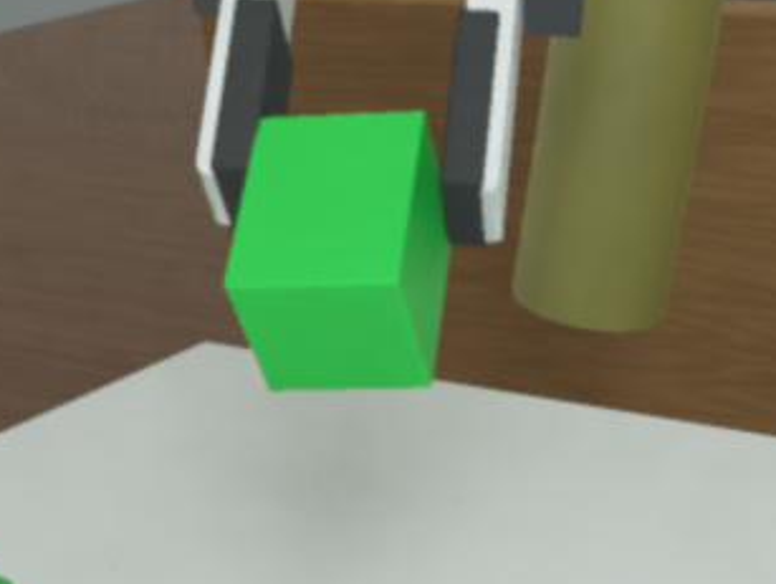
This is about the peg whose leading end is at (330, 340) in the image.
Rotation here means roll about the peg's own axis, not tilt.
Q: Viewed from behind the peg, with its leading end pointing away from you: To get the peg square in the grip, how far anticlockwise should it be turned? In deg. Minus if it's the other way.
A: 8

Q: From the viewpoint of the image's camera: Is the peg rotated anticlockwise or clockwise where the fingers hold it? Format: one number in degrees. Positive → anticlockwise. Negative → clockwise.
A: 8

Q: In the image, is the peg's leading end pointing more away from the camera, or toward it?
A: Toward
